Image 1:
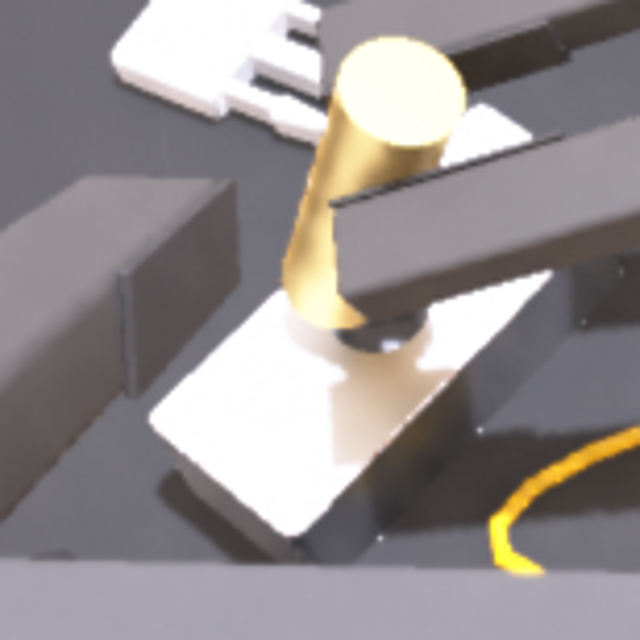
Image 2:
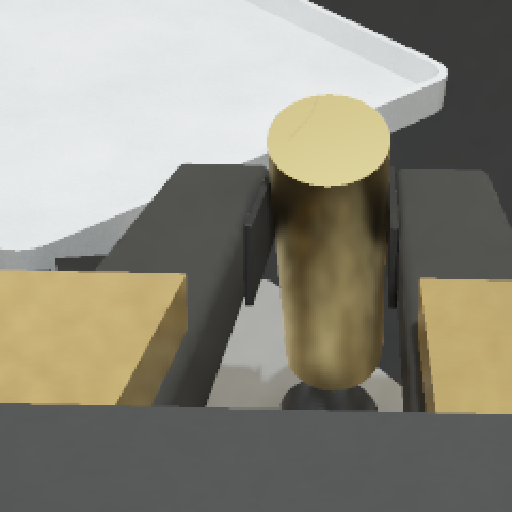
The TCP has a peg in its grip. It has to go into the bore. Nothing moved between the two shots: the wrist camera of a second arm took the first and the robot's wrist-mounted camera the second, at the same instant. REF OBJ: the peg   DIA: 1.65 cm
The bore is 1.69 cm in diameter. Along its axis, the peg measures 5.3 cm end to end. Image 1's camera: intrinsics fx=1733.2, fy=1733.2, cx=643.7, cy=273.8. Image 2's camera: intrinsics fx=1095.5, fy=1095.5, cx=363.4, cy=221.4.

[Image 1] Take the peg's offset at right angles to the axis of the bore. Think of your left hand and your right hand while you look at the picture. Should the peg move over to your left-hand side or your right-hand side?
It should move over to the right-hand side.
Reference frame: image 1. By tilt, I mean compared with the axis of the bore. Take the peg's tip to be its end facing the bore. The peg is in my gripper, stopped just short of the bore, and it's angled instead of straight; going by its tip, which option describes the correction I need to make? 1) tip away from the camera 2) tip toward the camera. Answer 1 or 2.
2
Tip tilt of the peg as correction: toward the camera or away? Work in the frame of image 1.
As correction, the tip should be tilted 8.2° toward the camera.
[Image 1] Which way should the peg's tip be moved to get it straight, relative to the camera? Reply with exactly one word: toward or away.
toward
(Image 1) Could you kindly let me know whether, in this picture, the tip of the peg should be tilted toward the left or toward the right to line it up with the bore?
The tip should be tilted toward the right.
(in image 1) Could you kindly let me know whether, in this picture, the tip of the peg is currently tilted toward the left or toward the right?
The tip is tilted toward the left.
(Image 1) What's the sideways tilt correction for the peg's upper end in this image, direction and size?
Left, 17.5°
